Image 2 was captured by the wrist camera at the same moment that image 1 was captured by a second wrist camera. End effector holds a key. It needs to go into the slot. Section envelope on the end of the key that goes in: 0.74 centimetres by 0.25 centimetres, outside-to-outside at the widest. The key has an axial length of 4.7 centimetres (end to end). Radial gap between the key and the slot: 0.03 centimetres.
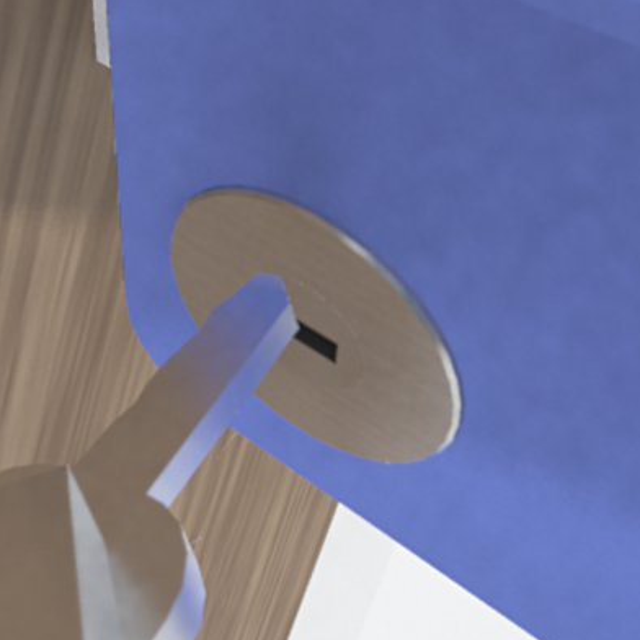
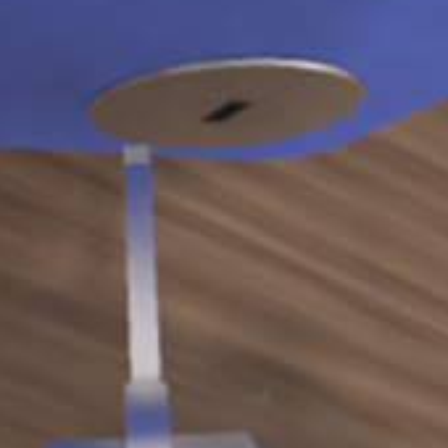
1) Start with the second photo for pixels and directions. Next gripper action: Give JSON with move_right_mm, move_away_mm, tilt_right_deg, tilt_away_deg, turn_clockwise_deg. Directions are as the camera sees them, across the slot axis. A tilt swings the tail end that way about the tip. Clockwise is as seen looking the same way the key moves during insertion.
{"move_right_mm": 10.0, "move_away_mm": 5.0, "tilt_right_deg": 0, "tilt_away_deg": 7, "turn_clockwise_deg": 24}
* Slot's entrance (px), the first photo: (300, 331)
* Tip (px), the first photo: (273, 286)
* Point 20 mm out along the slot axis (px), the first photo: (164, 484)
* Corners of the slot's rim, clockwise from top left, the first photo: (265, 299), (338, 343), (336, 364), (264, 319)
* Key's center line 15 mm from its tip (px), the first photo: (178, 409)
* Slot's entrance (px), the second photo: (225, 112)
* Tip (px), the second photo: (136, 149)
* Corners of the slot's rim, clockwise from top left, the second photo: (197, 121), (230, 100), (254, 102), (220, 123)
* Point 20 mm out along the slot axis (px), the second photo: (241, 293)
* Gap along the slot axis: 4.9 mm
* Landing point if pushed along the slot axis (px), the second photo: (133, 105)
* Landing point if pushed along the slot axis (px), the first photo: (306, 251)

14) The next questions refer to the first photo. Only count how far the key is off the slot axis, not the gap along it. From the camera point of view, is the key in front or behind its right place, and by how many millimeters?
In front, 10.3 mm

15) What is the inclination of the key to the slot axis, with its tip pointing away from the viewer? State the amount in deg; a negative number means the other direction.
5.6
